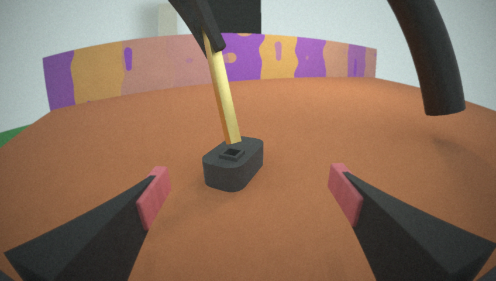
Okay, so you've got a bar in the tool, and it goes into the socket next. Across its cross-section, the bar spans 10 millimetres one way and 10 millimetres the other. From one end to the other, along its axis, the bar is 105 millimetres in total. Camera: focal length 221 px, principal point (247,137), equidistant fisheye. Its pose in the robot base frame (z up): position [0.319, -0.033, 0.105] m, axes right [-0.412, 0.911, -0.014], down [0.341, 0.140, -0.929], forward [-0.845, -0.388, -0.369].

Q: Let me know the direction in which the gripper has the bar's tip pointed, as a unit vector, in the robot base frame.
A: [0.18, 0.31, -0.94]
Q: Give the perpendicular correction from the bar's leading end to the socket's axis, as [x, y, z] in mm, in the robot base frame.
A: [-0.4, -2.3, 0.0]
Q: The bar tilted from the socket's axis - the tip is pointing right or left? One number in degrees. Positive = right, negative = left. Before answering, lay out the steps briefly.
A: Tip at (233,142)
50 mm back along its center line: (220,82)
If it were straight, that would be at (231,80)
The difference has a component of 11.7 px left
At about 1.28 px/mm, that's 11.7 / 1.28 = 9.1 mm
Its tail end leans asin(9.1 / 50) = 10° that way, so its tip points right
Answer: +10
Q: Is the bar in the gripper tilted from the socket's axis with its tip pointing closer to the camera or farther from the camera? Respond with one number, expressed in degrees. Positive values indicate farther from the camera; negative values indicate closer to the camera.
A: -18
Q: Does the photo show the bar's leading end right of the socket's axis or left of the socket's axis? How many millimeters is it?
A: 1.8 mm right
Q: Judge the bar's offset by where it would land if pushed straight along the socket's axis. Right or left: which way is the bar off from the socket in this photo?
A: It's off to the right.
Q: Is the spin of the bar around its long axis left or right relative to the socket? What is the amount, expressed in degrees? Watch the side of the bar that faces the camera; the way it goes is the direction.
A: Unclear from this view: probably between 59° left and 20° left. I'd look again from closer, or from another side.
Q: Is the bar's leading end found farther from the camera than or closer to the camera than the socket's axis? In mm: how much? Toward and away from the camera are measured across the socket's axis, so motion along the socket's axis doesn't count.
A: 1.5 mm closer
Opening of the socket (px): (232,152)
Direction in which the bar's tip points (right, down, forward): [0.22, 0.97, 0.08]
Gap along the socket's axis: 9.0 mm
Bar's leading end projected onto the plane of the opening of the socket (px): (234,152)
